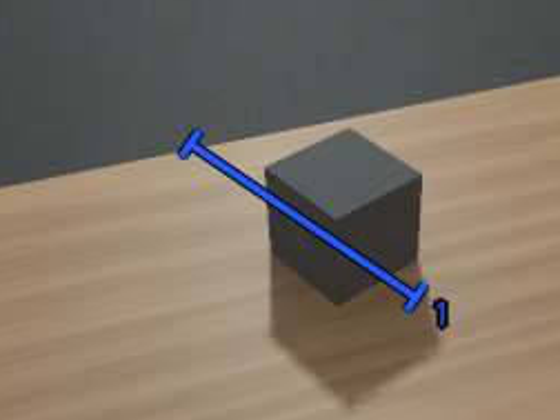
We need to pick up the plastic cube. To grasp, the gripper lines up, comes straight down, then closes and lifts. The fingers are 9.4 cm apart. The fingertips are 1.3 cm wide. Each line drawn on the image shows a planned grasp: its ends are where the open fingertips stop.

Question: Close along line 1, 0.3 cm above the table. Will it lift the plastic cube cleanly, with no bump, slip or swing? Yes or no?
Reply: Yes
